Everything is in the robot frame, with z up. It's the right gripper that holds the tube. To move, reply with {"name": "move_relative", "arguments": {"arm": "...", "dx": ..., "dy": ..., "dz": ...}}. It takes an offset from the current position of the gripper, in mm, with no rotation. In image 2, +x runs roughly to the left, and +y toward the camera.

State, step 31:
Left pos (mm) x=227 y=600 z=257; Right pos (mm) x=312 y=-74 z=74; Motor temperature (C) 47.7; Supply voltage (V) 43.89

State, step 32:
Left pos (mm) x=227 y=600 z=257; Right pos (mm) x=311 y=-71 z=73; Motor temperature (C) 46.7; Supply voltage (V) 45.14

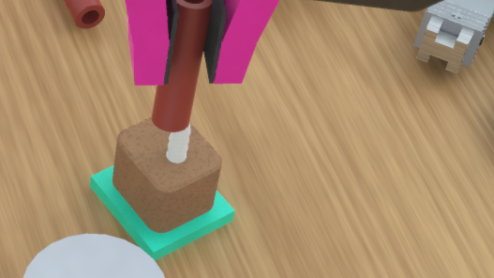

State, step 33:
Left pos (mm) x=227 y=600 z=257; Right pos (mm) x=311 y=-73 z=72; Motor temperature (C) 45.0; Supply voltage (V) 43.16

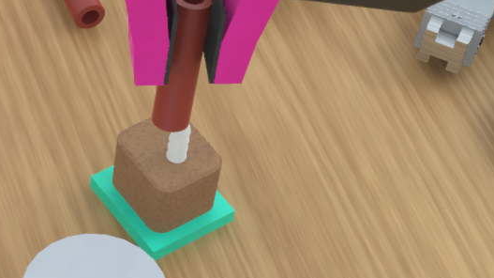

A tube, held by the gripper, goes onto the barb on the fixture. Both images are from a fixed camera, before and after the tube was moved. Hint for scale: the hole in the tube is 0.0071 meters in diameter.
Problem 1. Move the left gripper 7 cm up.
{"name": "move_relative", "arguments": {"arm": "left", "dx": 0, "dy": 0, "dz": 70}}
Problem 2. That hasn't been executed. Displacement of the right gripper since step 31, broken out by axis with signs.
x=-1 y=1 z=-2
